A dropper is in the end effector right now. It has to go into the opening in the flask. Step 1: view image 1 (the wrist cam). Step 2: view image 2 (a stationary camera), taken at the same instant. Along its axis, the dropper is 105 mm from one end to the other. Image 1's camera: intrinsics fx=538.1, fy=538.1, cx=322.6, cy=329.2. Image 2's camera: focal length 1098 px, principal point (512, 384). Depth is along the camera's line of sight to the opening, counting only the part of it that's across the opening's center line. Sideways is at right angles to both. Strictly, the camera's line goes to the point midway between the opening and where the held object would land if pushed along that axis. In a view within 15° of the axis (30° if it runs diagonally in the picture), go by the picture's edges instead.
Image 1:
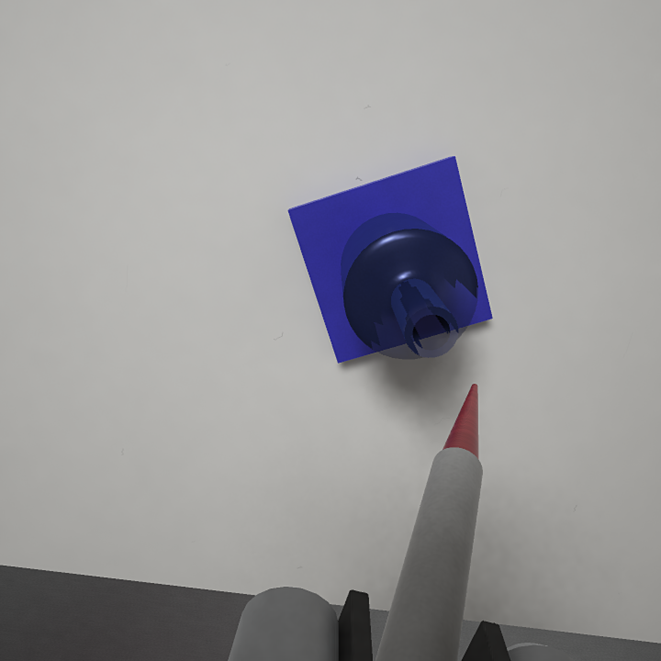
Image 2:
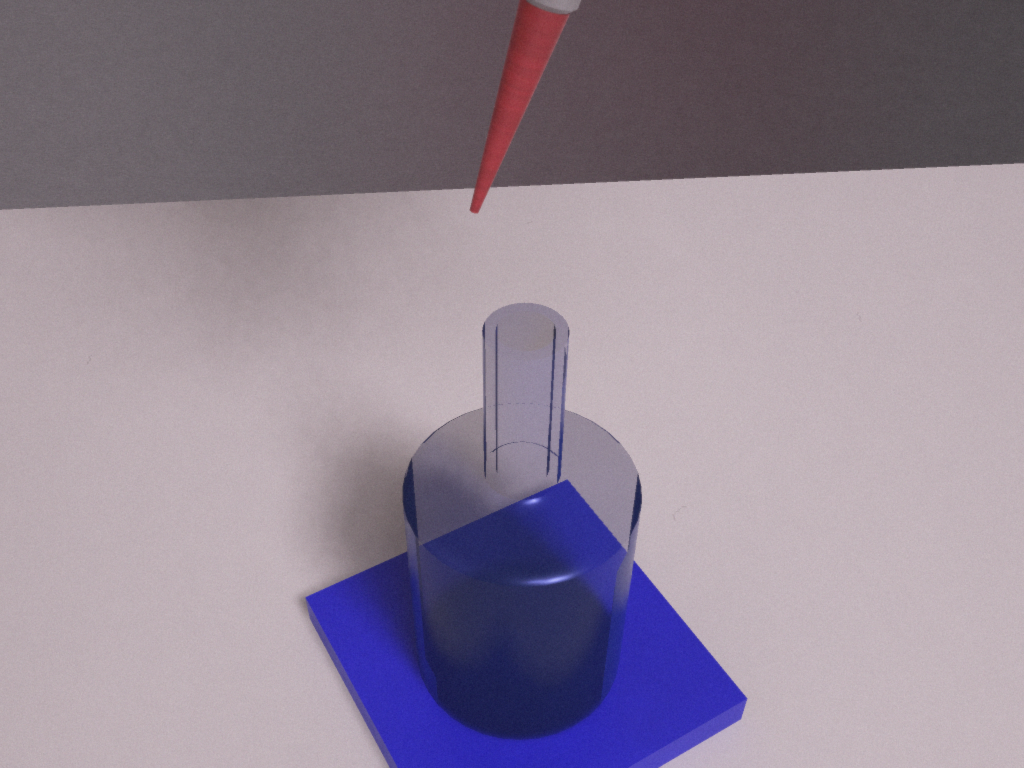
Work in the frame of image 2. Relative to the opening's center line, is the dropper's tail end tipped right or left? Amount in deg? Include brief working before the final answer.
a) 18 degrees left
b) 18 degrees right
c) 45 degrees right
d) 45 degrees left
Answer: Leading end at (474, 211)
30 mm back along its center line: (529, 50)
If it were straight, that would be at (471, 50)
The difference has a component of 58.4 px right
At about 6.37 px/mm, that's 58.4 / 6.37 = 9.2 mm
Its tail end leans asin(9.2 / 30) = 18° that way, so its leading end points left
Answer: b
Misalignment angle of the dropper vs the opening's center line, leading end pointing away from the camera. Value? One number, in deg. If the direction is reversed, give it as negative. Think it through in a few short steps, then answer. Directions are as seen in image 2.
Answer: If it were straight, the dropper would be seen about 55° from end-on
It's seen about 63° from end-on
Its tail end leans 63 - 55 = 8° away from the camera, so its leading end points toward the camera
Answer: -8
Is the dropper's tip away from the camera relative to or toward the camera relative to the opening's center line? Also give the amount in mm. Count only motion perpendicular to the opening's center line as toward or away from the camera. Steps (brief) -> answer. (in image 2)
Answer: Image 2: leading end at (474, 211), opening at (525, 330)
Image 1: leading end at (474, 386), opening at (431, 332)
Let g be the gap along the axis, d the offset away from image 2's camera, and s the offset to the right in image 2
s ≈ -9.3 mm
In image 2 it looks 20.6 mm out along the axis: 0.75 g + 0.66 d + 0.02 s = 20.6
In image 1 it looks 2.8 mm across the axis (right is positive): -0.69 d - 0.72 s = 2.8
Solving: g = 22.7 mm, d = 5.6 mm
Answer: 5.6 mm away
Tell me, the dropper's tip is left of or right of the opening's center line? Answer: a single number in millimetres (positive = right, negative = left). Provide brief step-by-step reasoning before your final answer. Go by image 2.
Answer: Leading end at (474, 211), opening at (525, 330)
Gap along the axis ≈ 22.7 mm
Pushed straight in, it lands at (475, 310)
Its miss has a component of 50.0 px left
Scale that way ≈ 5.35 px/mm
Offset = 50.0 / 5.35 = 9.3 mm
Answer: -9.3
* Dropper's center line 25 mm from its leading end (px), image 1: (464, 434)
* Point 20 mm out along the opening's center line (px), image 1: (444, 355)
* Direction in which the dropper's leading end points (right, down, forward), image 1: [0.34, -0.33, 0.88]
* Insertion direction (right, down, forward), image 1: [0.01, -0.30, 0.95]
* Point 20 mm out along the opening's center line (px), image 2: (527, 243)
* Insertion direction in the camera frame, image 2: [-0.01, 0.72, 0.70]
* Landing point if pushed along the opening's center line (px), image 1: (455, 356)
